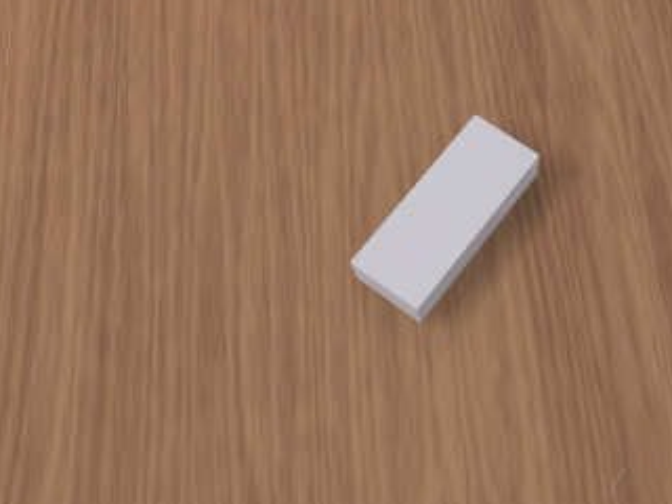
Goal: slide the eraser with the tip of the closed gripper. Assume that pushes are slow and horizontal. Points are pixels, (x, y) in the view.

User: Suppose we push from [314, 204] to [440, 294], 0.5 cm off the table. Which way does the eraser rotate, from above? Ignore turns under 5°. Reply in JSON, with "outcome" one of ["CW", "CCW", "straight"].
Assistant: {"outcome": "CCW"}
